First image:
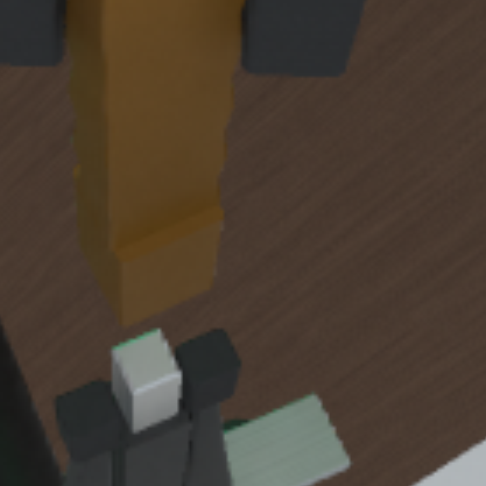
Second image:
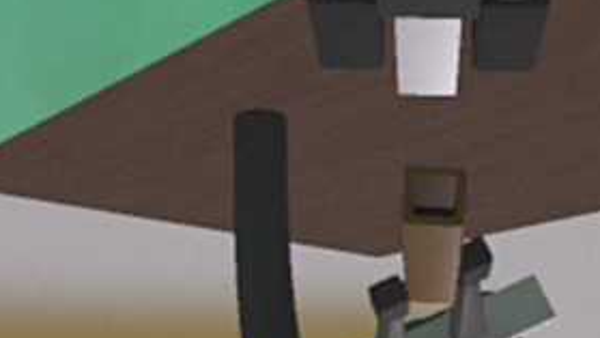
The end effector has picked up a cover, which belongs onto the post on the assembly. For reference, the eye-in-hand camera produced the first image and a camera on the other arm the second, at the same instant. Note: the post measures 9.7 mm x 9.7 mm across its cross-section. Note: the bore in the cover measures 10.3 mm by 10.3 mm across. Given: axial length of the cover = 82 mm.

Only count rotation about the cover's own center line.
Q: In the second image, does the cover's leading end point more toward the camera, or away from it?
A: toward

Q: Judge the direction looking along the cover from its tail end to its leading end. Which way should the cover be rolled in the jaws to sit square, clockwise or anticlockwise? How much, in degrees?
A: 28° clockwise

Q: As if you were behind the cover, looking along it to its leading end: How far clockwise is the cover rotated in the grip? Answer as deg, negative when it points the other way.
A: -28

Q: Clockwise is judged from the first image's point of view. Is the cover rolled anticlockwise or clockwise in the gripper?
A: anticlockwise
